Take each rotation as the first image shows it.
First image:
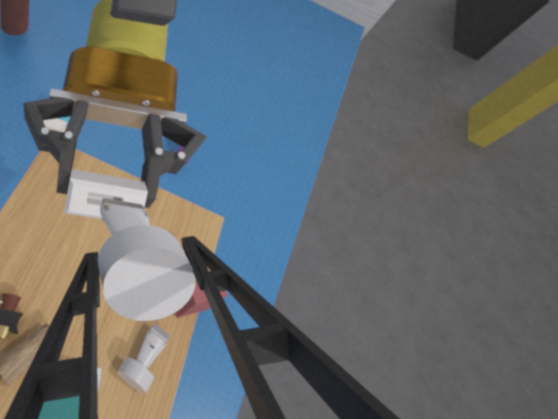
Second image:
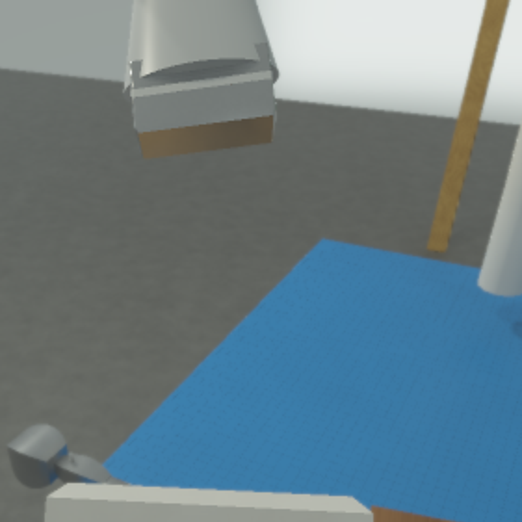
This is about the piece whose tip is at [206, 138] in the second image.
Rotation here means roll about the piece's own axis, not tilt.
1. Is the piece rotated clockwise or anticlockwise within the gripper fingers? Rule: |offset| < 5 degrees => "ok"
Clockwise
